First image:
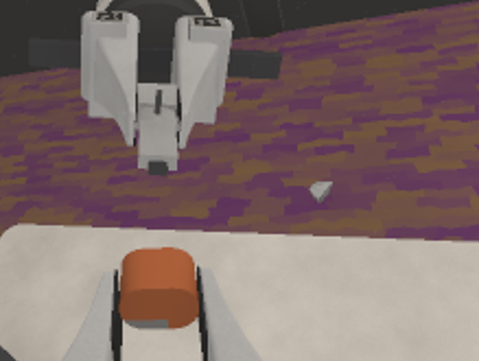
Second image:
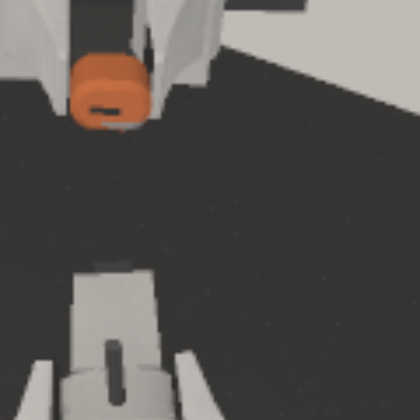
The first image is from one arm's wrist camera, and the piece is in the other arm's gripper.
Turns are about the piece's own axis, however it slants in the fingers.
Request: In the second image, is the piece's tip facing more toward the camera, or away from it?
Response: Away

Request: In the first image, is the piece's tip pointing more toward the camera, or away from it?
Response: Toward

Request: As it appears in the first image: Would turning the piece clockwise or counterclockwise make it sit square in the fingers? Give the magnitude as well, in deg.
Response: 0°
